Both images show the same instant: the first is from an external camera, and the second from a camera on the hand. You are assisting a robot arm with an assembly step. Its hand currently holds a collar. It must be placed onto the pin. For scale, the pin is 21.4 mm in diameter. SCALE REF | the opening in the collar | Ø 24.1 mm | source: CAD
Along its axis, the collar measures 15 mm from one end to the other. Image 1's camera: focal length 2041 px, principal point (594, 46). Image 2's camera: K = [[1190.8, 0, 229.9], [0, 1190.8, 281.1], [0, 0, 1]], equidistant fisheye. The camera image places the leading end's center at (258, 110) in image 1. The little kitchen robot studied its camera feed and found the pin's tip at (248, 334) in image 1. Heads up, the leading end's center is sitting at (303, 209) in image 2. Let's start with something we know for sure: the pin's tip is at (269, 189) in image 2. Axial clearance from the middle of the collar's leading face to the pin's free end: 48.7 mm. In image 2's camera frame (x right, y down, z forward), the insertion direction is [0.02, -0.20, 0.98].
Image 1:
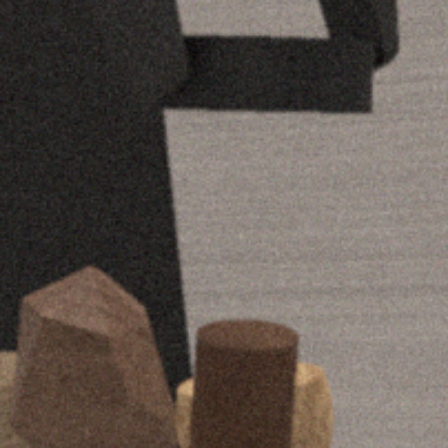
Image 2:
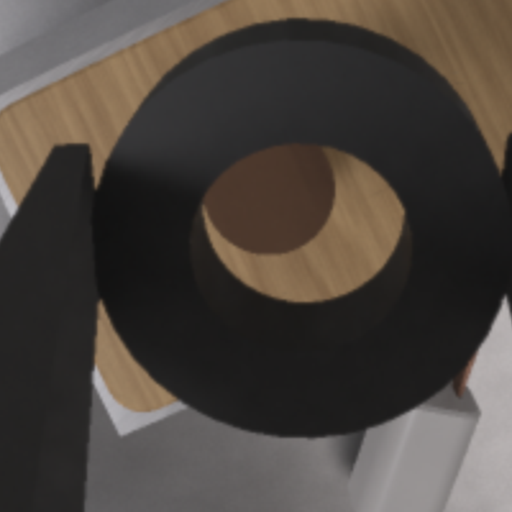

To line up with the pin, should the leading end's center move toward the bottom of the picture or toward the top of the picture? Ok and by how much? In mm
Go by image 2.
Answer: down, 3.6 mm
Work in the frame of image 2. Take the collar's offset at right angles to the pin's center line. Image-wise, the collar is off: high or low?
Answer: High
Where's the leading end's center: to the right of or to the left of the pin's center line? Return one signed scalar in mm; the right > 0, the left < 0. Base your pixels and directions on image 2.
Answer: +3.5
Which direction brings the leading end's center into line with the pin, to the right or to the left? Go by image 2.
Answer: left
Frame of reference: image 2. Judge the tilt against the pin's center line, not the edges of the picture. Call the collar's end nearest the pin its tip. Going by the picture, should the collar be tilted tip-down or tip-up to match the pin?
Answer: tip-down
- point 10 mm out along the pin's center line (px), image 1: (251, 288)
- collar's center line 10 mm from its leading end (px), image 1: (259, 61)
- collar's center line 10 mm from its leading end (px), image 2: (301, 237)
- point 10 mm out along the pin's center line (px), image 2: (269, 197)
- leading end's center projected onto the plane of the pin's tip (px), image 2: (291, 167)
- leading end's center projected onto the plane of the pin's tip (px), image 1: (242, 341)
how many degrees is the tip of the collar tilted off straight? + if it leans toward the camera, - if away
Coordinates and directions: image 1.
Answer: +11°
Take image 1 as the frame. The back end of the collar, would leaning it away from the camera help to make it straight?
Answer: No
